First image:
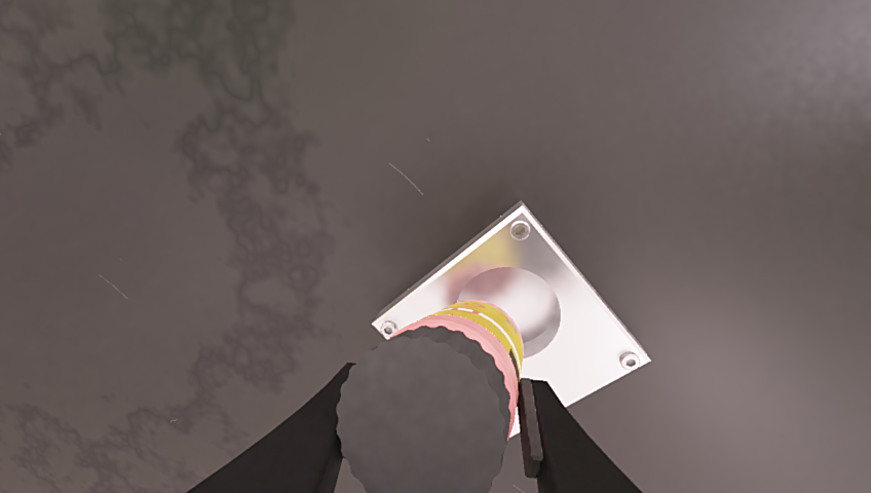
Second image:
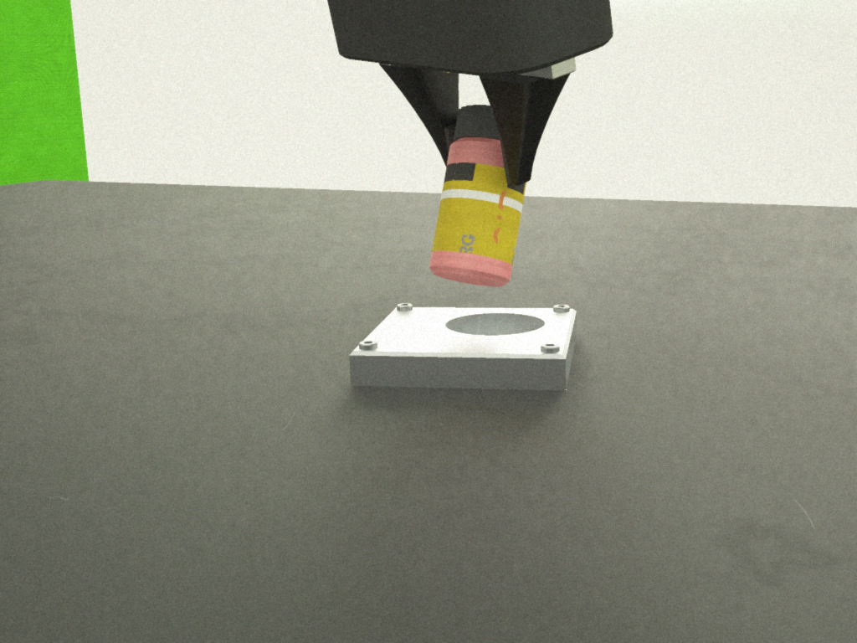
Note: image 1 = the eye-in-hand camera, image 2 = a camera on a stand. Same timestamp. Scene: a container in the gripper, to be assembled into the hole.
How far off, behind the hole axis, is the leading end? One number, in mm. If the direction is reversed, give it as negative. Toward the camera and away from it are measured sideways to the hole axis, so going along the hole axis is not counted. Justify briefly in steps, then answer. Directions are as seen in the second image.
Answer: The second image: leading end at (468, 279), hole at (495, 323)
The first image: leading end at (475, 346), hole at (507, 315)
Let g be the gap along the axis, d the offset away from the second image's camera, and s the offset to the right in the second image
s ≈ -9.5 mm
In the second image it looks 16.7 mm out along the axis: 0.97 g + 0.23 d = 16.7
In the first image it looks 9.9 mm out along the axis: 0.46 g - 0.63 d - 0.63 s = 9.9
Solving: g = 15.9 mm, d = 5.4 mm
Answer: 5.4
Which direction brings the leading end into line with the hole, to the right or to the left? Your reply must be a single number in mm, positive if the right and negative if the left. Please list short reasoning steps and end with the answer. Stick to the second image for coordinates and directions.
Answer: Leading end at (468, 279), hole at (495, 323)
Gap along the axis ≈ 15.9 mm
Pushed straight in, it lands at (469, 320)
Its miss has a component of 25.4 px to the left
Scale that way ≈ 2.67 px/mm
Offset = 25.4 / 2.67 = 9.5 mm
Answer: 9.5
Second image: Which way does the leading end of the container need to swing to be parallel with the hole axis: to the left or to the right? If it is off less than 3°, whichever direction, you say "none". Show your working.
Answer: Leading end at (468, 279)
50 mm back along its center line: (490, 149)
If it were straight, that would be at (465, 144)
The difference has a component of 25.1 px to the right
At about 2.7 px/mm, that's 25.1 / 2.7 = 9.3 mm
Its back end leans asin(9.3 / 50) = 11° that way, so its leading end points to the left
Answer: Right
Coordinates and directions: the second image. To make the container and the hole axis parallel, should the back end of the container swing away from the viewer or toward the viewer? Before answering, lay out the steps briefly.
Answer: If it were straight, the container would be seen about 79° from end-on
It's seen about 96° from end-on
Its back end leans 96 - 79 = 17° away from the viewer, so its leading end points toward the viewer
Answer: Toward
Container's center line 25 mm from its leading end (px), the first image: (460, 366)
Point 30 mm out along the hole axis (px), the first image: (508, 364)
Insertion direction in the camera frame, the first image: [0.17, -0.29, 0.94]
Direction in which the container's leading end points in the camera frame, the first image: [0.26, 0.05, 0.96]
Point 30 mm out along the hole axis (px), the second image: (493, 243)
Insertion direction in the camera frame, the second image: [0.03, 0.97, 0.22]
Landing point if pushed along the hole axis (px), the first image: (478, 322)
